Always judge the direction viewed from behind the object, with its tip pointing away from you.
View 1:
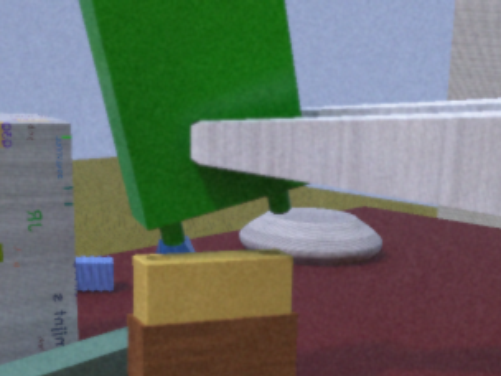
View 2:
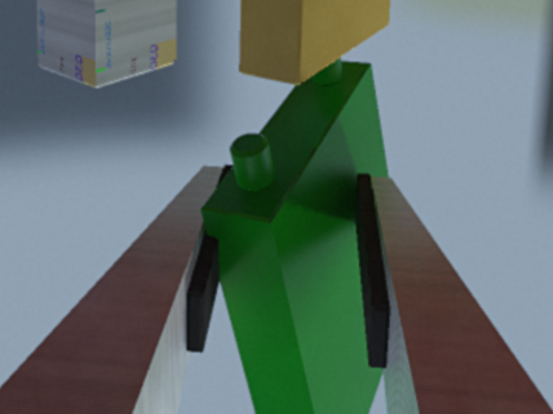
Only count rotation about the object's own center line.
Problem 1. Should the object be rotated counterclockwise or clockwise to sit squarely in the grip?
clockwise
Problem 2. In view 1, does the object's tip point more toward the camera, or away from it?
away
